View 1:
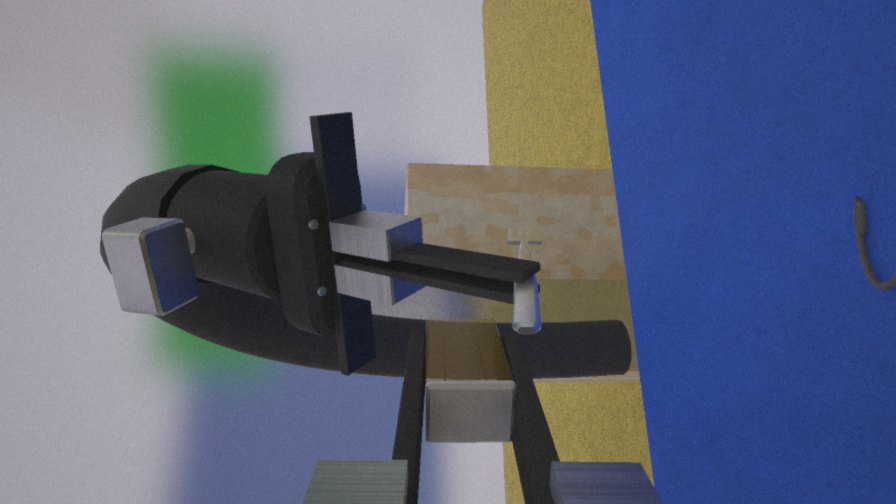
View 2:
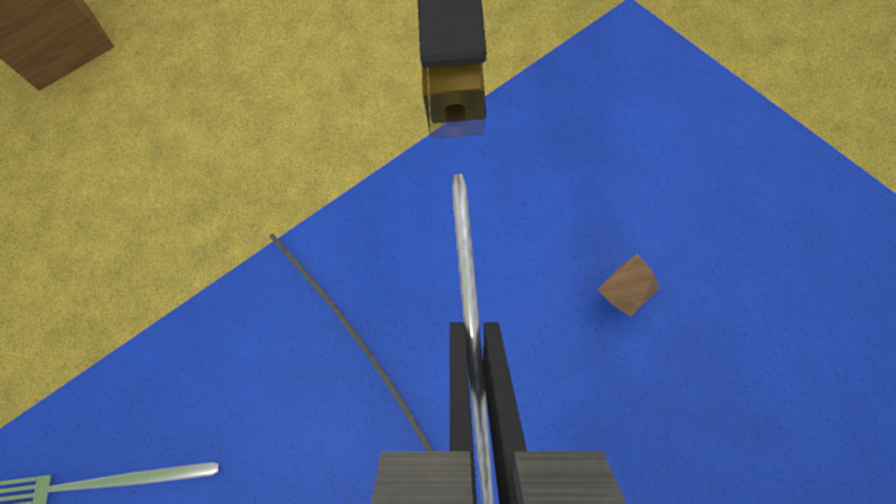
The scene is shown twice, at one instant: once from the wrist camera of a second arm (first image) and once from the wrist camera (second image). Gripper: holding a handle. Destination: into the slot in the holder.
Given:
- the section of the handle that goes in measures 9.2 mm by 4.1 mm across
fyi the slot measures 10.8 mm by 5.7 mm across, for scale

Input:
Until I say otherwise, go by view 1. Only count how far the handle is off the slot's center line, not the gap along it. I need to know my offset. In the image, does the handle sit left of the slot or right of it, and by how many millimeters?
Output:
Right of it, 20.4 mm
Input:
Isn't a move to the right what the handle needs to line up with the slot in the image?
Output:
No
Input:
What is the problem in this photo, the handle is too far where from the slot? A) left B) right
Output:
B
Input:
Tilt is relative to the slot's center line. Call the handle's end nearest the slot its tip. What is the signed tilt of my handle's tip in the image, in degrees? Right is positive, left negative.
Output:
-9°
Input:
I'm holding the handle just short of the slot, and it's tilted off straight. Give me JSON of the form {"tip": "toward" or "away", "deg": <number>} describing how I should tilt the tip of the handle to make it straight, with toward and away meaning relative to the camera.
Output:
{"tip": "away", "deg": 4}
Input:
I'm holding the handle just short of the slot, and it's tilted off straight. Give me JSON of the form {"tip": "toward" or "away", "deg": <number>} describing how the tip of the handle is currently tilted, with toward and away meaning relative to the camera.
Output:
{"tip": "toward", "deg": 4}
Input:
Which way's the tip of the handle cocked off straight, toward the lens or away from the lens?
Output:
Toward
